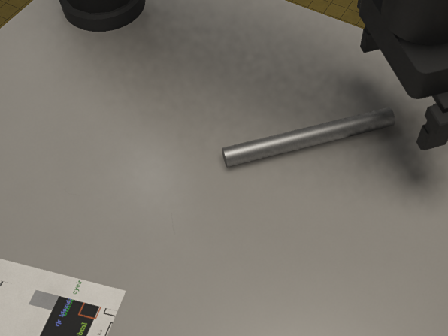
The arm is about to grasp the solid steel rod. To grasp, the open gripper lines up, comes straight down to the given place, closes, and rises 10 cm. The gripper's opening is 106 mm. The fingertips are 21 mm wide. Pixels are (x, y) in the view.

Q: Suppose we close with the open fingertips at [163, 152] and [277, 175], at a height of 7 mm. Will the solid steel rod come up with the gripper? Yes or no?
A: No
